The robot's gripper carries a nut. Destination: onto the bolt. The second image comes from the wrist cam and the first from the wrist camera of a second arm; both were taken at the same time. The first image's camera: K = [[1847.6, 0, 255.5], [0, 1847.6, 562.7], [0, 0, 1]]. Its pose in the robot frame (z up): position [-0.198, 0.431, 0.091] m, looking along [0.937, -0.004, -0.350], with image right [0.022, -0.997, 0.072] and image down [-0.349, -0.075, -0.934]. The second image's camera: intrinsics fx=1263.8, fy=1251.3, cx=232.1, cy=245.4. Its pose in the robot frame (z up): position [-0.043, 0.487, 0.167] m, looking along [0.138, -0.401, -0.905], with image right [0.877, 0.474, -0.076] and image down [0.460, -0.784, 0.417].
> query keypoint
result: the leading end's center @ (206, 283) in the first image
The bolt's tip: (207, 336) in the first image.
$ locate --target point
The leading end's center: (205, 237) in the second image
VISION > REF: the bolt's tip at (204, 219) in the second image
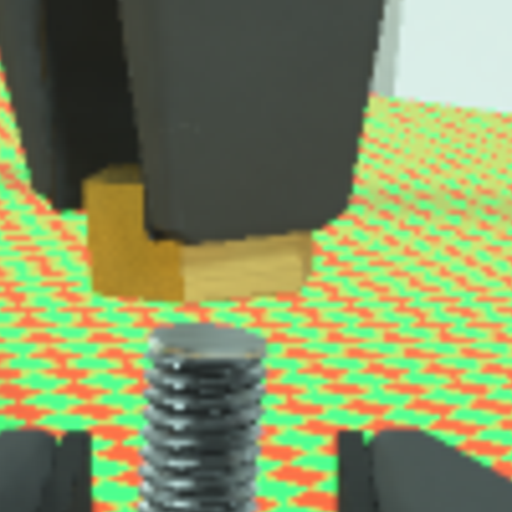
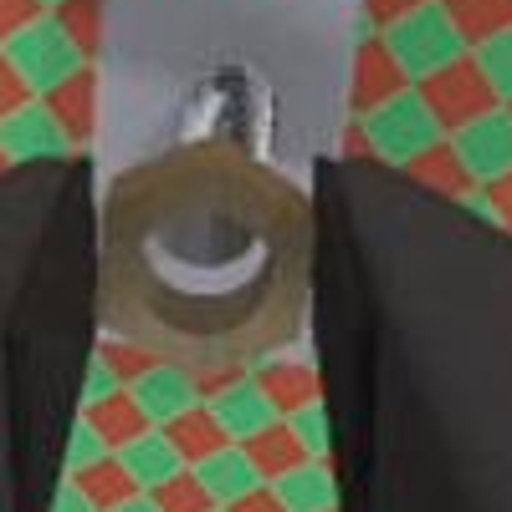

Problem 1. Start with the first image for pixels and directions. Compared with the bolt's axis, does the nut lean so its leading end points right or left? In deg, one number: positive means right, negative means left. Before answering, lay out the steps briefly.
Leading end at (206, 283)
10 mm back along its center line: (201, 173)
If it were straight, that would be at (212, 174)
The difference has a component of 11.9 px left
At about 11.01 px/mm, that's 11.9 / 11.01 = 1.1 mm
Its rear end leans asin(1.1 / 10) = 6° that way, so its leading end points right
Answer: 6
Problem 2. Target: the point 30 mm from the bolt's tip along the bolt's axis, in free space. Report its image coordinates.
(229, 2)
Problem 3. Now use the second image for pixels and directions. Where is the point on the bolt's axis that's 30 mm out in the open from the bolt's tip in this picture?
(168, 366)
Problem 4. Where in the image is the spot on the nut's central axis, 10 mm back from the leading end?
(203, 273)
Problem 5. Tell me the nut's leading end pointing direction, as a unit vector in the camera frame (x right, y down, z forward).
[0.00, -0.34, 0.94]
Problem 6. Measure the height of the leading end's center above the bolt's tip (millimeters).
4.9 mm
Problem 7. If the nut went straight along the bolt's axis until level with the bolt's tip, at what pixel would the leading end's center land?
(210, 217)
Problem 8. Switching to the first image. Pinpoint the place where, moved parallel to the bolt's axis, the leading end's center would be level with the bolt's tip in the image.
(202, 335)
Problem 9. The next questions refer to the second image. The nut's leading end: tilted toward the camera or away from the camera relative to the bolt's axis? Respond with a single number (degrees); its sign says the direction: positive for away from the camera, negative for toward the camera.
6
